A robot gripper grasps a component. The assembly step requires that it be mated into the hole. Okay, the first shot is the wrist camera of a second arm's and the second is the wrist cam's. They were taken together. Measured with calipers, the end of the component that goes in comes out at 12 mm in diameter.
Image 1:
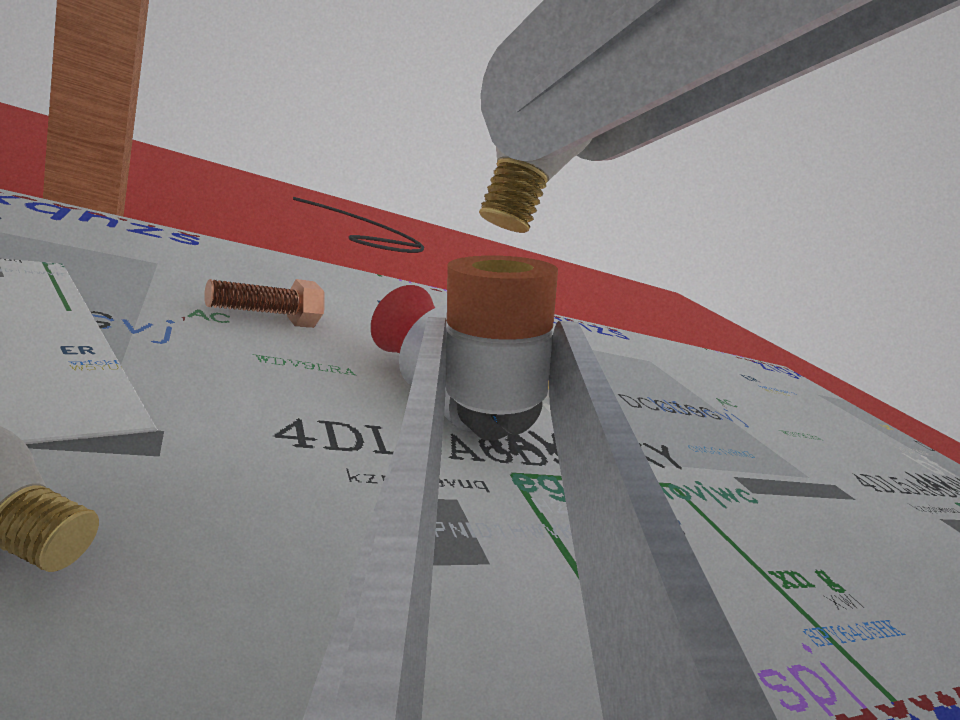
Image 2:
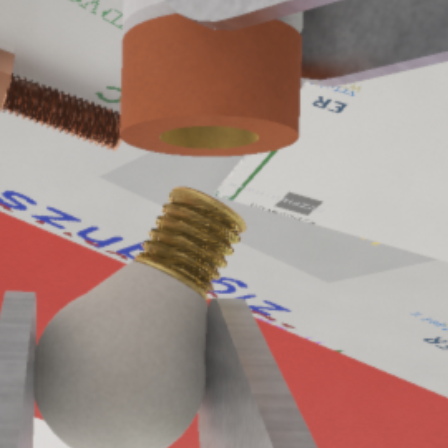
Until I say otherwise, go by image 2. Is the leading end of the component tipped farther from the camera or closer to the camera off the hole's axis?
Farther
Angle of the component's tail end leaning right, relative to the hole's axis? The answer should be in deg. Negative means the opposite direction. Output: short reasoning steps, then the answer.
Leading end at (210, 207)
30 mm back along its center line: (105, 398)
If it were straight, that would be at (204, 425)
The difference has a component of 98.3 px left
At about 7.31 px/mm, that's 98.3 / 7.31 = 13.4 mm
Its tail end leans asin(13.4 / 30) = 27° that way, so its leading end points right
Answer: -27
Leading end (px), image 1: (503, 222)
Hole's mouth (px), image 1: (502, 266)
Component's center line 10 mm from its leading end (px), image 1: (519, 179)
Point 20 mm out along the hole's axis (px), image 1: (507, 171)
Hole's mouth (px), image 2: (208, 138)
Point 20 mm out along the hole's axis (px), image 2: (204, 283)
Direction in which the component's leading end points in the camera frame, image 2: [0.48, -0.88, 0.05]
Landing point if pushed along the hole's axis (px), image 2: (212, 138)
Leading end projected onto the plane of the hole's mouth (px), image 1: (501, 266)
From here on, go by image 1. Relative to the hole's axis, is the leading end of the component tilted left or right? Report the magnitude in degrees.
Left, 18°
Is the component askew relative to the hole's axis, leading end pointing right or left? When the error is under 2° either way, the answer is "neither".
Left
